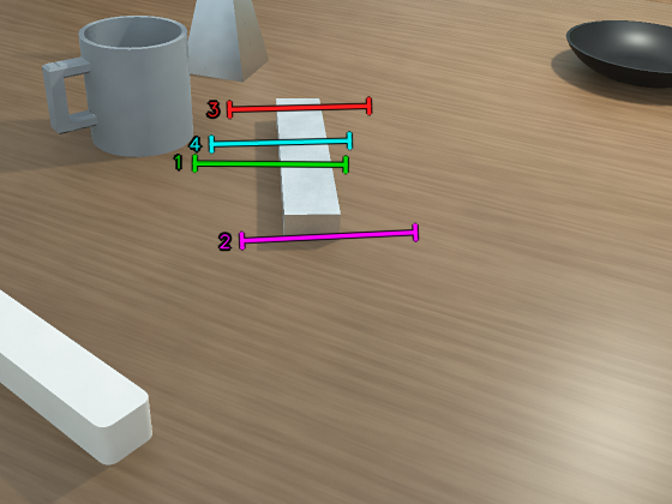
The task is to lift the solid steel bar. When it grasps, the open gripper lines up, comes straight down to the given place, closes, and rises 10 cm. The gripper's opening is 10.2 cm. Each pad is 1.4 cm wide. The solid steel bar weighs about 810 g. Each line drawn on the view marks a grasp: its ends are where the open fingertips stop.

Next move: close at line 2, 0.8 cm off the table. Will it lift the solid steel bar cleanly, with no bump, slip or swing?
No.
